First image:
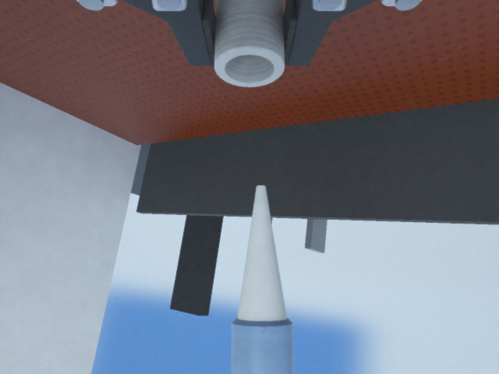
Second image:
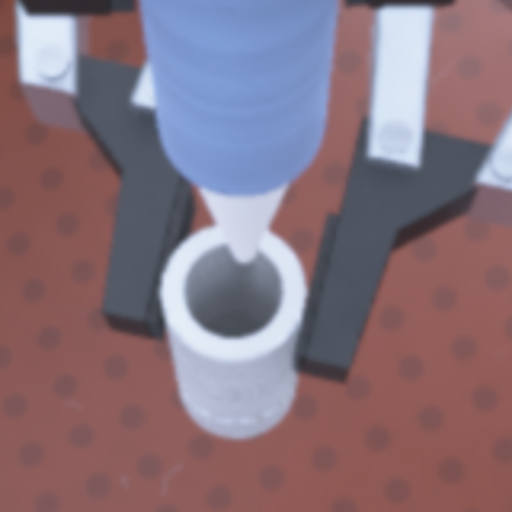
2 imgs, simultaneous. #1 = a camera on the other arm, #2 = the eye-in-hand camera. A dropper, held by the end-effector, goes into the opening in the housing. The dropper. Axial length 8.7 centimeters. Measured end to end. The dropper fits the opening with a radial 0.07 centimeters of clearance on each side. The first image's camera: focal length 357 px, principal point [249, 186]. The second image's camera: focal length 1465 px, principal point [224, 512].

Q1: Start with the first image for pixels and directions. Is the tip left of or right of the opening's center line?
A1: Right

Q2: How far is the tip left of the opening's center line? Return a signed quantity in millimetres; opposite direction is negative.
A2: -3

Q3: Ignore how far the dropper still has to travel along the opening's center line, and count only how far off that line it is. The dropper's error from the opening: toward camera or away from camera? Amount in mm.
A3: Away from camera, 5 mm.

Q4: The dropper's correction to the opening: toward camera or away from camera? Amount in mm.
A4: Toward camera, 5 mm.
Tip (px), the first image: [261, 186]
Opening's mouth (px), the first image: [249, 69]
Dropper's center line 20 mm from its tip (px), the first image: [261, 266]
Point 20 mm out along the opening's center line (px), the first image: [249, 141]
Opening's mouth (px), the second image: [233, 290]
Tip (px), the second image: [244, 252]
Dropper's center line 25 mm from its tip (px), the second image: [242, 155]
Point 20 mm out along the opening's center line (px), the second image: [230, 234]
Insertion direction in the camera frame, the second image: [0.02, 0.17, 0.98]
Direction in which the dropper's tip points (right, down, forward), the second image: [0.02, 0.17, 0.98]
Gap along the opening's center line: 30 mm
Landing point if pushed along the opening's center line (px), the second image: [246, 334]
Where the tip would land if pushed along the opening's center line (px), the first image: [260, 80]

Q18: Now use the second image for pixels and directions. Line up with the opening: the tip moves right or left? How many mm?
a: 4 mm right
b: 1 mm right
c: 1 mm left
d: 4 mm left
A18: c
